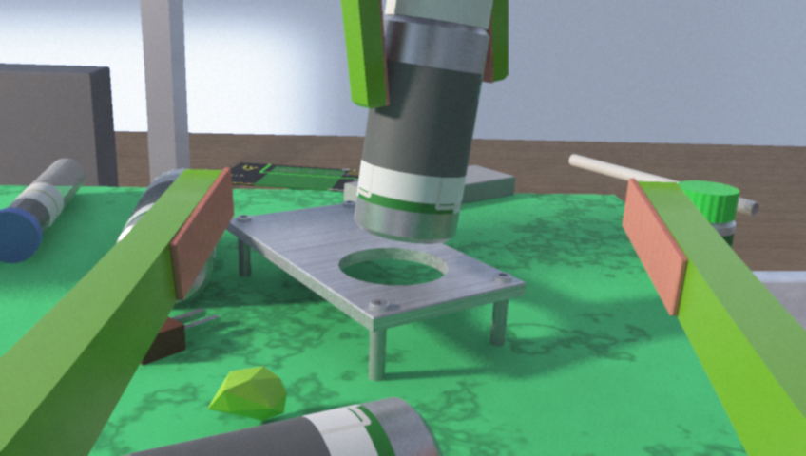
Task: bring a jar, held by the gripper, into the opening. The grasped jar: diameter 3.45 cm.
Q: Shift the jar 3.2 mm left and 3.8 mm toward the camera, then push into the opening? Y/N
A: No. That move goes the wrong way. Swing the jar's tail end 6° left and 4° toward the camera, pivoting on its lower end. Shift the jar 3.2 mm left and 3.8 mm away from the camera. Then slide it straight in.
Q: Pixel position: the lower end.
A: (404, 231)
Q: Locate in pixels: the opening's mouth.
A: (393, 265)
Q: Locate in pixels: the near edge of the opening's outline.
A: (392, 285)
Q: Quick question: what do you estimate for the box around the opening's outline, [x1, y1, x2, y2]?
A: [338, 247, 447, 285]
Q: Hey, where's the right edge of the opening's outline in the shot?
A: (447, 267)
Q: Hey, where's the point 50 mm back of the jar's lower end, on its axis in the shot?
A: (427, 80)
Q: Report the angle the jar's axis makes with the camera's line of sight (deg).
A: 77°
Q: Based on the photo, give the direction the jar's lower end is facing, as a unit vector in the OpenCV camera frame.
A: [-0.15, 0.96, 0.22]
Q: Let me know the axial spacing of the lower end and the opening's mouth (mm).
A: 13.7 mm
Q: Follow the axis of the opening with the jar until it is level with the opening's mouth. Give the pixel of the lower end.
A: (402, 269)
